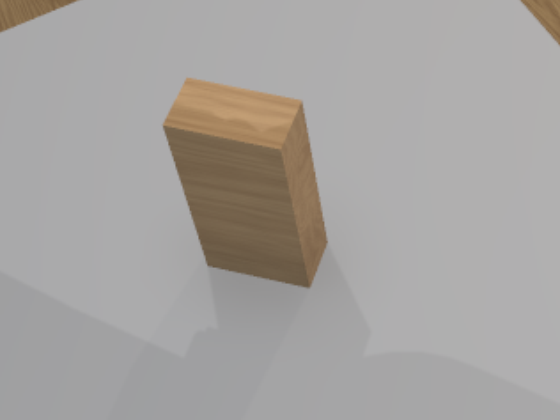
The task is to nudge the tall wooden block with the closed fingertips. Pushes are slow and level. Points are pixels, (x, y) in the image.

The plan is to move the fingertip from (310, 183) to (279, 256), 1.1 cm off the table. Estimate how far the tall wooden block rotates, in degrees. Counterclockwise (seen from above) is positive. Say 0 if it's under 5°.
-35
